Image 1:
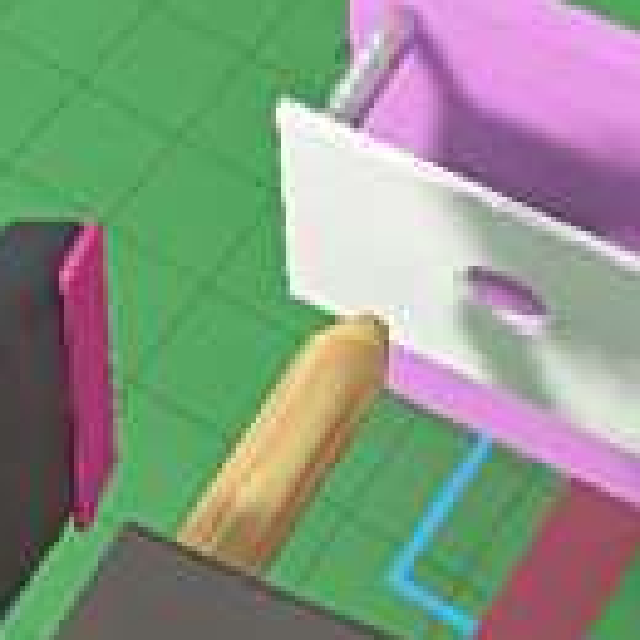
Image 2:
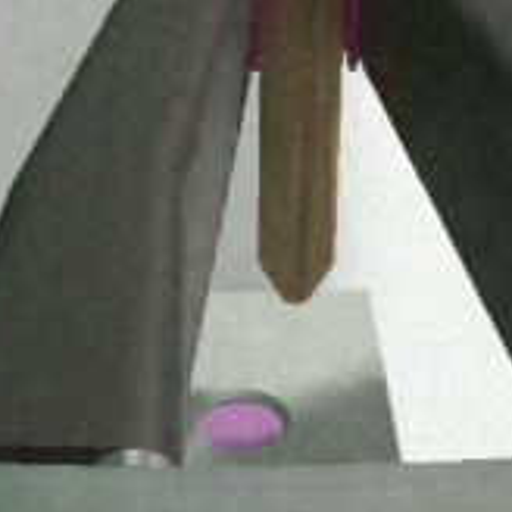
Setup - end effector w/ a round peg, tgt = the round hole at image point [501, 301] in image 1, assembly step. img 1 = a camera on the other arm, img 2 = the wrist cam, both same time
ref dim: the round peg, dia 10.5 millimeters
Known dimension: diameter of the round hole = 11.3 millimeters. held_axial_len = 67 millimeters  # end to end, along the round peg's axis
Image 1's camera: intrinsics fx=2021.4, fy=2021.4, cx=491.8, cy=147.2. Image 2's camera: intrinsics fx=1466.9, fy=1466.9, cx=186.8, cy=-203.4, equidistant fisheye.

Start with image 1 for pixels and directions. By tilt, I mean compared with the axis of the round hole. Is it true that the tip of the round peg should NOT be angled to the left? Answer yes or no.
no

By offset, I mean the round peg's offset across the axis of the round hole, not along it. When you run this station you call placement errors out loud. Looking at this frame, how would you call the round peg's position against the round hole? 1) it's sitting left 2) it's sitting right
1

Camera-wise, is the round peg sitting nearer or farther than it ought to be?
nearer
